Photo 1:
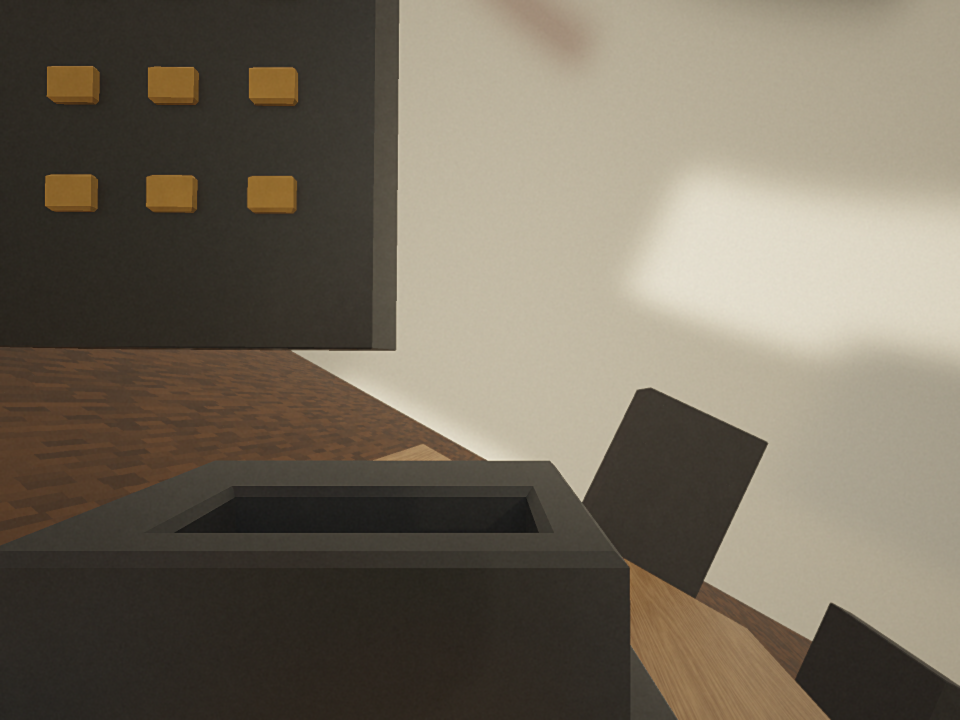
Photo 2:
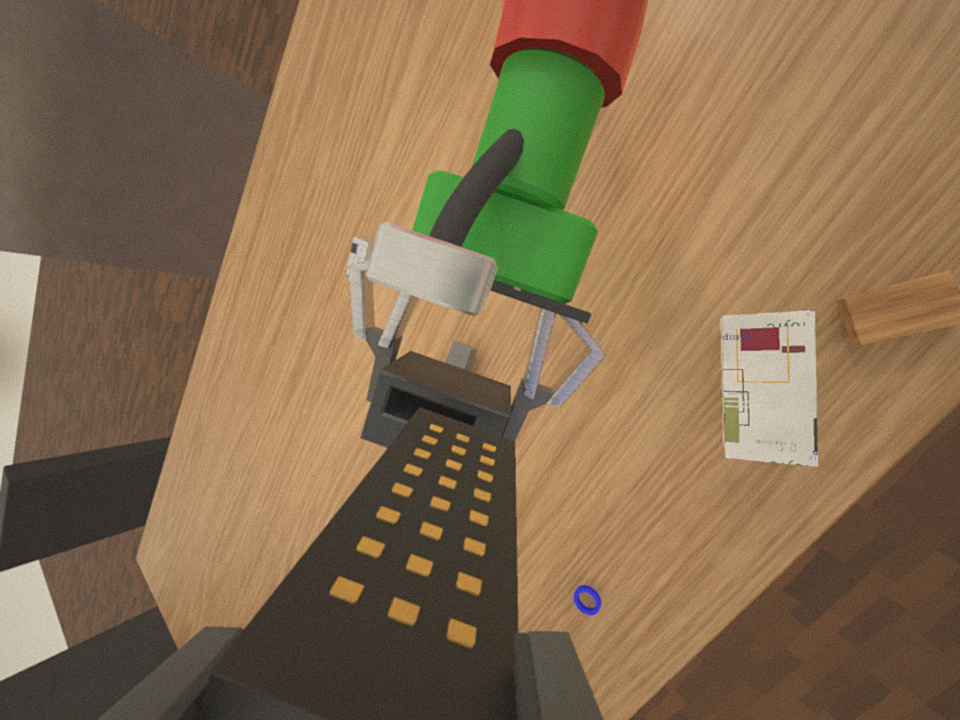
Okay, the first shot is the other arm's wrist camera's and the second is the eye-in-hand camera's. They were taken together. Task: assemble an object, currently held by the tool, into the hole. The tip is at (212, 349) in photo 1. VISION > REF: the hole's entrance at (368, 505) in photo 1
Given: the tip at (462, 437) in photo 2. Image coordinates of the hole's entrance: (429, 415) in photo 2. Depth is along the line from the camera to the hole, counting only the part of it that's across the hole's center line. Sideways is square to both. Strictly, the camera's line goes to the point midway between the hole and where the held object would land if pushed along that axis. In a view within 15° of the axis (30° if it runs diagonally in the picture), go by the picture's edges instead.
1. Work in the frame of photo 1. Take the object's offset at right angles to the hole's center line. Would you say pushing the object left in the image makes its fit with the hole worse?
Yes
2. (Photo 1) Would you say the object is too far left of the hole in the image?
Yes
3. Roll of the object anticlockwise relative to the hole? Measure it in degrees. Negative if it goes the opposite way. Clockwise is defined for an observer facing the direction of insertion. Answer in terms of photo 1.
0
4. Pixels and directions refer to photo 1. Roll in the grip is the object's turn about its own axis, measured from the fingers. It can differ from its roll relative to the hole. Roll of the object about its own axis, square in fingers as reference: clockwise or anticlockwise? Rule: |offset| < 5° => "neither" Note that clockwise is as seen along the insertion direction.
Clockwise
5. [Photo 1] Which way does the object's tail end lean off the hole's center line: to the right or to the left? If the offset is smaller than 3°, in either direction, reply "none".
none
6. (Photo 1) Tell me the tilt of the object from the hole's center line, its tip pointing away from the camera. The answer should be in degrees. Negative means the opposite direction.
0
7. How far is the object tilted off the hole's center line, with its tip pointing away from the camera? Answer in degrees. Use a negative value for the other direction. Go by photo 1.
0
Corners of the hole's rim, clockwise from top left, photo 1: (162, 528), (235, 488), (525, 488), (541, 528)
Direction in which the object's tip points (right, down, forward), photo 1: [-0.01, 1.00, -0.01]
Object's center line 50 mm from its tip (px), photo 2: (442, 497)
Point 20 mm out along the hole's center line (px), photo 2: (420, 430)
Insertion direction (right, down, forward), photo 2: [0.09, -0.16, 0.98]
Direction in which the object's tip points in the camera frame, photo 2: [0.09, -0.16, 0.98]
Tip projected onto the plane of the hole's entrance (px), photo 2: (467, 421)
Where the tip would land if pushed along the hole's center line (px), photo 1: (211, 517)
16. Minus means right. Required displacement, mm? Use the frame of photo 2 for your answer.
18 mm
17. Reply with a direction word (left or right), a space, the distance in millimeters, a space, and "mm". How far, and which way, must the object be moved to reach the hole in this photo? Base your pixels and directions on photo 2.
left 18 mm
